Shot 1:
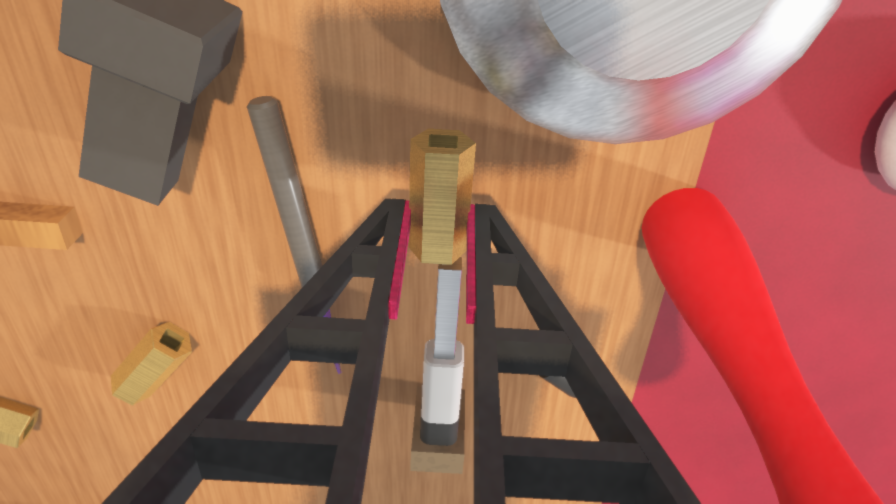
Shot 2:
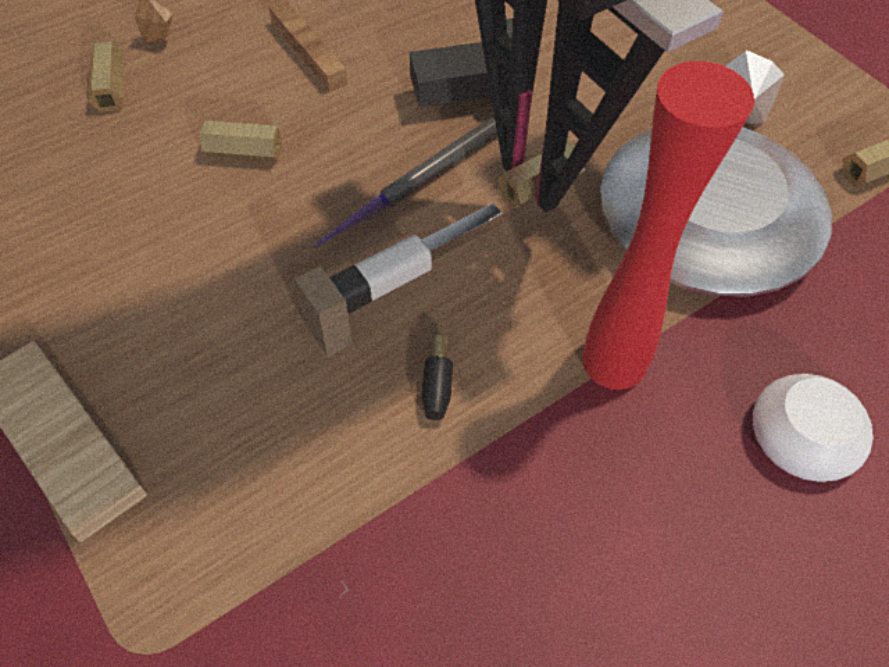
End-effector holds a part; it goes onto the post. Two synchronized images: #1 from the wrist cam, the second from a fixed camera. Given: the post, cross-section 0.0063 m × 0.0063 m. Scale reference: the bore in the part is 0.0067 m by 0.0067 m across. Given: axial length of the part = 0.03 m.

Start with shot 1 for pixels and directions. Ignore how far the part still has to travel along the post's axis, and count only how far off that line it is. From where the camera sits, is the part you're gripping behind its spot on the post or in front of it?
In front

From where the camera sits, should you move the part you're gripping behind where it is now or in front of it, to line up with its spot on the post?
Behind

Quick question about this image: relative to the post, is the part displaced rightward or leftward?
It's displaced leftward.

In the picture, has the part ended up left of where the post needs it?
Yes

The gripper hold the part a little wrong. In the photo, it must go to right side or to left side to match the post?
Right side
